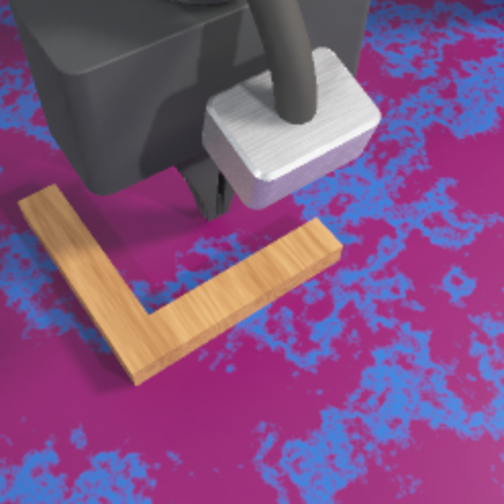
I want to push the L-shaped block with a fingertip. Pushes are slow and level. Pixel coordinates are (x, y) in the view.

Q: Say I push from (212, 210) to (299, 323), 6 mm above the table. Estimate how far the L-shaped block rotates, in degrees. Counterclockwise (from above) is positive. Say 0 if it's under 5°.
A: -29
